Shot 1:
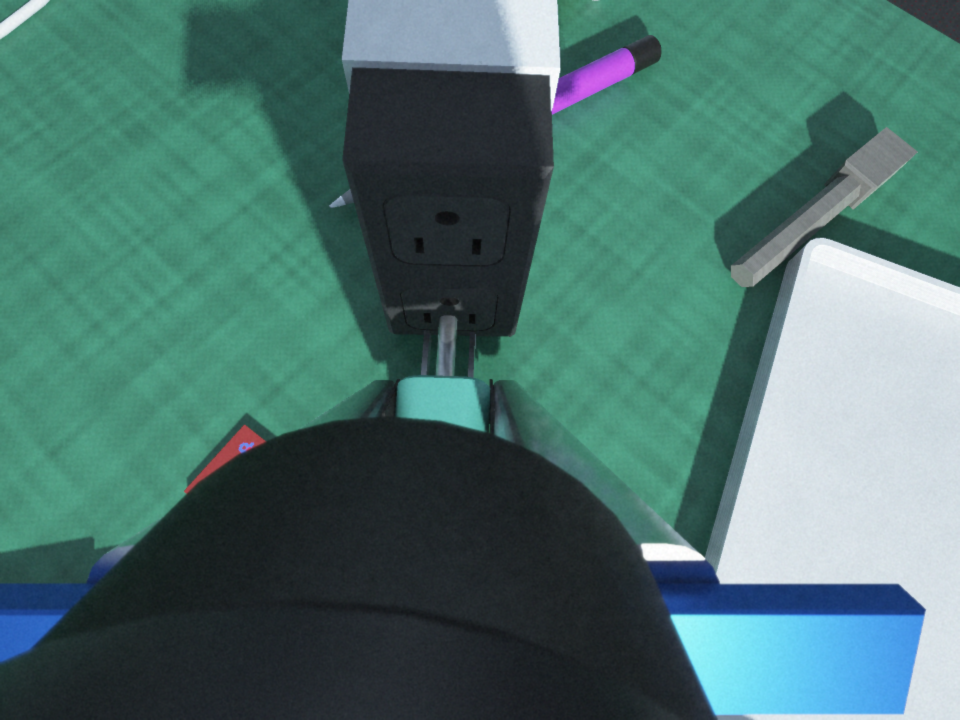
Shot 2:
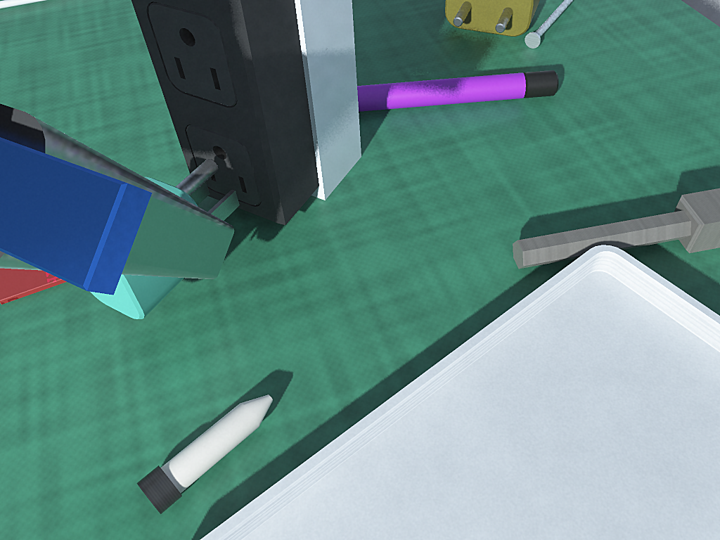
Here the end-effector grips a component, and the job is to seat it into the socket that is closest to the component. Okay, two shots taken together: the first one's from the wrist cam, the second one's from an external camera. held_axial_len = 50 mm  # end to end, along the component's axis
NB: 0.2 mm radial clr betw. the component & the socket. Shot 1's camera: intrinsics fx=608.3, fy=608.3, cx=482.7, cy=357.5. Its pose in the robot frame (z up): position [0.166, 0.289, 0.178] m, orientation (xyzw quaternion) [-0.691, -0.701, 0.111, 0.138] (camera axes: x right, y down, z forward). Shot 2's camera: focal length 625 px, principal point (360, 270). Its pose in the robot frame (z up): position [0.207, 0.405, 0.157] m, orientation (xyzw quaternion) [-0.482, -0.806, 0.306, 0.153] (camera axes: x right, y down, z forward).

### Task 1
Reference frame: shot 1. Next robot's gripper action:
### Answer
Roll the component 2 degrees clockwise, as seen from its rear end. Move the component 2 mm towards the camera. Then guide it straight in.
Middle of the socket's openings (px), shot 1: (449, 310)
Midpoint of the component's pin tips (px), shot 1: (449, 326)
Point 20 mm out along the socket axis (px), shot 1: (447, 380)
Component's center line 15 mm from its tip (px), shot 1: (446, 378)
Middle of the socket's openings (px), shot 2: (223, 167)
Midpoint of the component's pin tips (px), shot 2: (217, 178)
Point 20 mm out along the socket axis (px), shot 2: (184, 206)
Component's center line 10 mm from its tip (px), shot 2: (197, 197)
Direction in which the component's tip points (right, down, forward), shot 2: [0.51, -0.66, 0.55]
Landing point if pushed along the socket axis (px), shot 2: (225, 171)
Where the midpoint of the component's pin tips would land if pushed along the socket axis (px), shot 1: (449, 313)
